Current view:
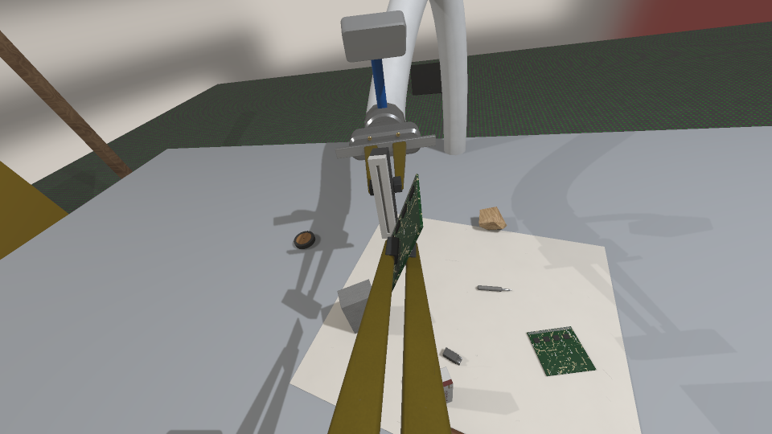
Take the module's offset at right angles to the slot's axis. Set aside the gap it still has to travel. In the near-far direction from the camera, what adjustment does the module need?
Move it farther from the camera.
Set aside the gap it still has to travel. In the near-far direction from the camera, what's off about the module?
It's too near the camera.
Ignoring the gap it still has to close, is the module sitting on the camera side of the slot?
Yes
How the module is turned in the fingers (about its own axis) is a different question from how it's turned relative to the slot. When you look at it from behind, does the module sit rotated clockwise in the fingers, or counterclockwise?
clockwise
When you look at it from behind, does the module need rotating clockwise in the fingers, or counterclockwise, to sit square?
counterclockwise
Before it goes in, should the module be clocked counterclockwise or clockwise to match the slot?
counterclockwise
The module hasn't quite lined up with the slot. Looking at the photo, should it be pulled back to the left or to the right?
It should be pulled back to the left.
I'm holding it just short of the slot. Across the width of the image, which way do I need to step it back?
To the left.
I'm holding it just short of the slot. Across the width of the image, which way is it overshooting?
To the right.
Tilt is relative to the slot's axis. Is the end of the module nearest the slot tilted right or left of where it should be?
left
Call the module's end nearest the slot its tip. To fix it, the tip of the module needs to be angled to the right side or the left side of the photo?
It needs to be angled to the right side.
